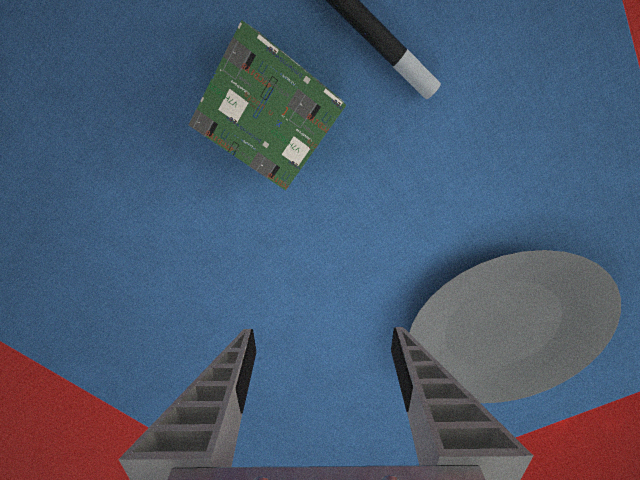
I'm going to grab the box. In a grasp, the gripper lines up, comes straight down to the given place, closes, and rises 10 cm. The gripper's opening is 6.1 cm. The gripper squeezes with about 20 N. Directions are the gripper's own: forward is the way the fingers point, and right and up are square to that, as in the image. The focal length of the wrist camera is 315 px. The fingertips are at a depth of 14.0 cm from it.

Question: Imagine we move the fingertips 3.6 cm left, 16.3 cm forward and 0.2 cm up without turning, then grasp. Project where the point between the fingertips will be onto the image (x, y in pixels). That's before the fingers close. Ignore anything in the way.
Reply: (281, 202)

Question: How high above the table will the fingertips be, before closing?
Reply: 4.1 cm

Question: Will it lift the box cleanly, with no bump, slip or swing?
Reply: No.
